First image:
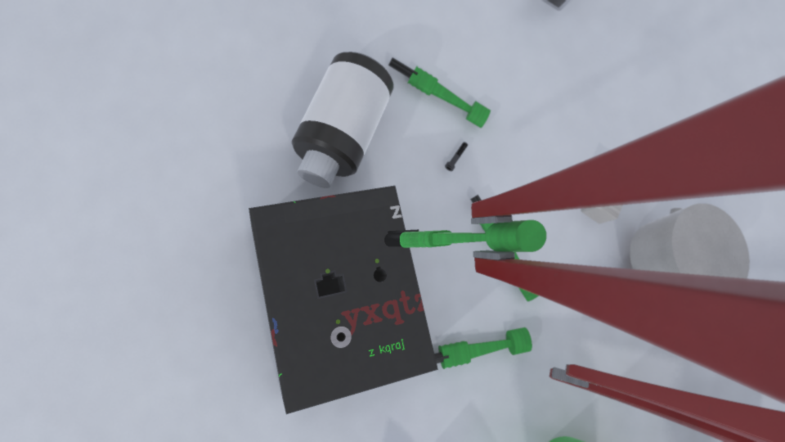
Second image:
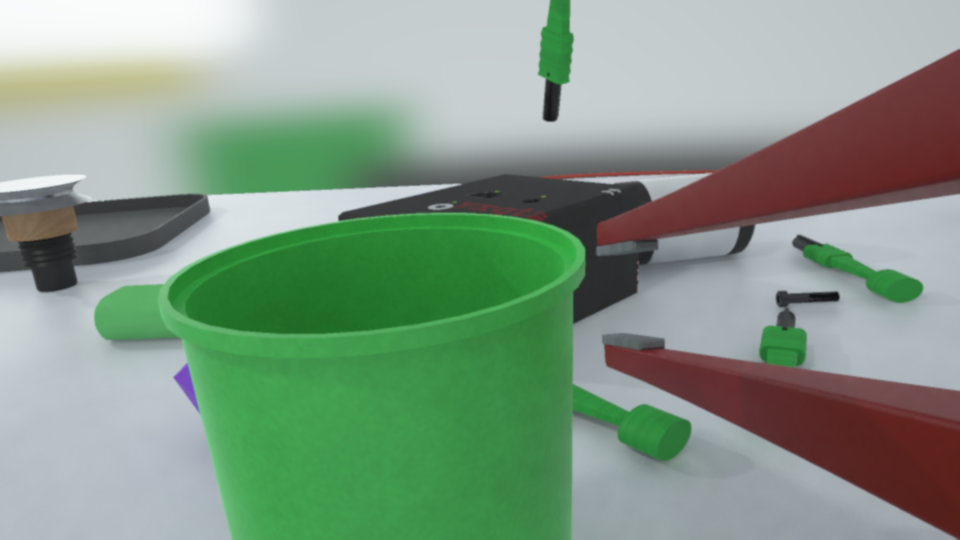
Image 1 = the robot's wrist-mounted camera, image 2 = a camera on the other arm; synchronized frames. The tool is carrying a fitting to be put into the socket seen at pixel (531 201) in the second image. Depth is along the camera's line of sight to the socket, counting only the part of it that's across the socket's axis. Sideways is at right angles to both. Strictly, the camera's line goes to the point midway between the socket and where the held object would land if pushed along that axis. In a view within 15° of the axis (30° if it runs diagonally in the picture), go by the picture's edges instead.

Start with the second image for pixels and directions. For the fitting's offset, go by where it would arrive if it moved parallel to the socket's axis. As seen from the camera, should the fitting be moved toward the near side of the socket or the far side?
near

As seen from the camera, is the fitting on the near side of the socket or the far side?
far

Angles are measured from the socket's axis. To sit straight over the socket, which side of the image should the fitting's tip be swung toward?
Right

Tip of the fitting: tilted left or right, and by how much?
Left by 6°

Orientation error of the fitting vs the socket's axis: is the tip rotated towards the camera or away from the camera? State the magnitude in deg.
away, 21°
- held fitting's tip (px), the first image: (389, 240)
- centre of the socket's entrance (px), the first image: (380, 275)
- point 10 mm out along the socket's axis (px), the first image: (385, 273)
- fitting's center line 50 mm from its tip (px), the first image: (477, 237)
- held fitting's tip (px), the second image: (549, 118)
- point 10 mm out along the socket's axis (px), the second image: (530, 174)
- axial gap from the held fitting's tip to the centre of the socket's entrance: 28 mm
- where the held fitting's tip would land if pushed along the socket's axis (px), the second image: (552, 195)
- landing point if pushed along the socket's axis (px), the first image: (374, 249)

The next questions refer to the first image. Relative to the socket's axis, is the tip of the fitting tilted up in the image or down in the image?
up

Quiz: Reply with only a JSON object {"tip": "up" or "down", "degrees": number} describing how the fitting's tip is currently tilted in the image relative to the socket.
{"tip": "up", "degrees": 16}
